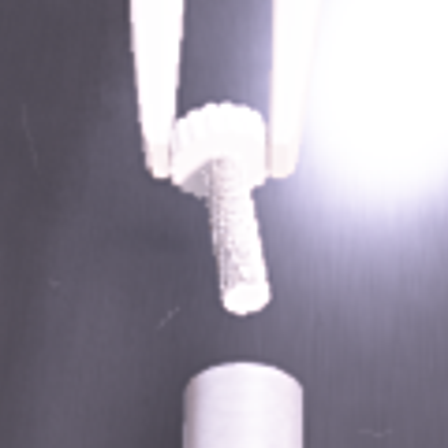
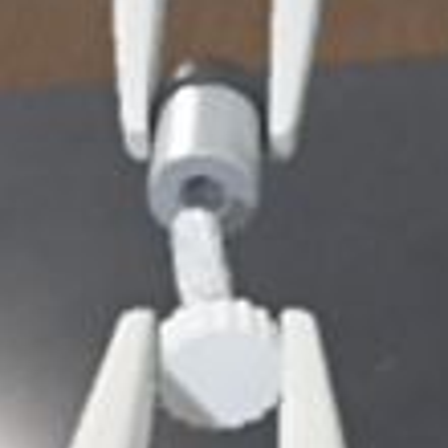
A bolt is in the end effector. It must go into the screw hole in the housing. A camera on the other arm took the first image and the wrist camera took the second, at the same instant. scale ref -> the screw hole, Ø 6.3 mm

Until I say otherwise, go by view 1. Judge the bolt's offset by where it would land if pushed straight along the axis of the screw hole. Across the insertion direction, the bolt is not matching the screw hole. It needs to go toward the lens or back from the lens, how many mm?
Back from the lens, 3.4 mm.
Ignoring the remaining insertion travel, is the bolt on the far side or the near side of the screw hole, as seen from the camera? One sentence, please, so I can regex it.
It is on the near side.
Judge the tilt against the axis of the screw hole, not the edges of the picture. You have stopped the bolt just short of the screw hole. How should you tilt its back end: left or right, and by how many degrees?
Right, 9°
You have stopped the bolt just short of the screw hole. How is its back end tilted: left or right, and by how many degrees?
Left, 9°
